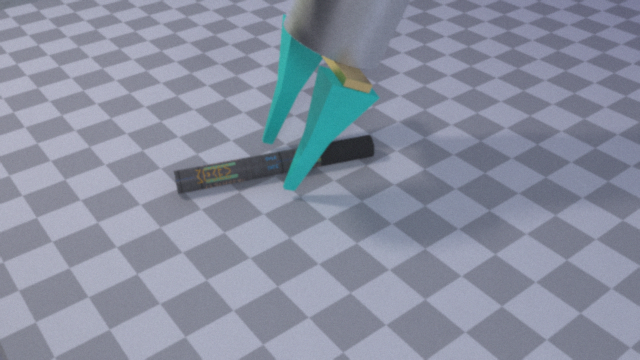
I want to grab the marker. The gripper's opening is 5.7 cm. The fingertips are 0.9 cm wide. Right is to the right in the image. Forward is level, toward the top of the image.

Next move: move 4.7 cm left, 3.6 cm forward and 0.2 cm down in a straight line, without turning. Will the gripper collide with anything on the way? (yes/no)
yes
